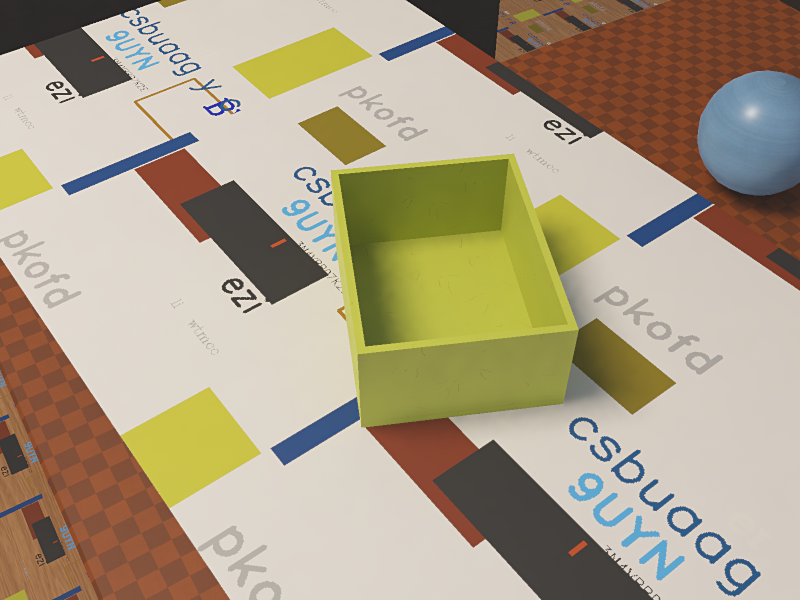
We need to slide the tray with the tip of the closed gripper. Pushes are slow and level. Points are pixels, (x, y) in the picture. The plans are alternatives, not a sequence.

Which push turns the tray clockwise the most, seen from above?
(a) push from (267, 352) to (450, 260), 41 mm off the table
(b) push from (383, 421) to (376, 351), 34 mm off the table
(b)
